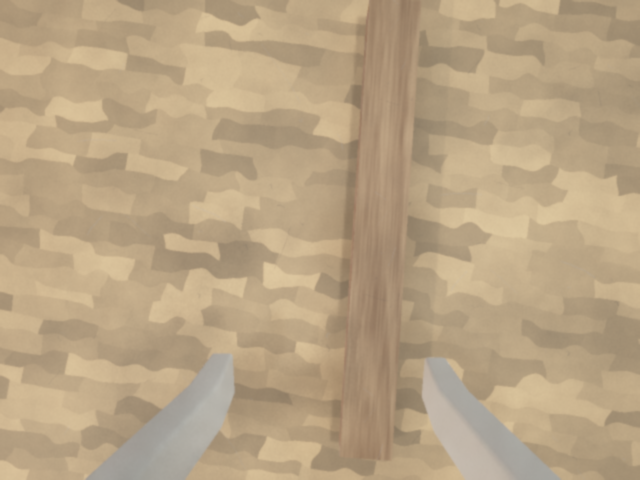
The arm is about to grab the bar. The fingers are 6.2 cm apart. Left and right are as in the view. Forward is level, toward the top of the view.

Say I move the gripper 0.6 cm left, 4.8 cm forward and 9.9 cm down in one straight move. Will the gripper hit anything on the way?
Yes.

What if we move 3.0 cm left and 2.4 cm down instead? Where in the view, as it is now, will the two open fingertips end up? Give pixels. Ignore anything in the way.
(171, 354) and (331, 358)

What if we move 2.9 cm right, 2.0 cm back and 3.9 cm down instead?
(323, 393) and (473, 397)
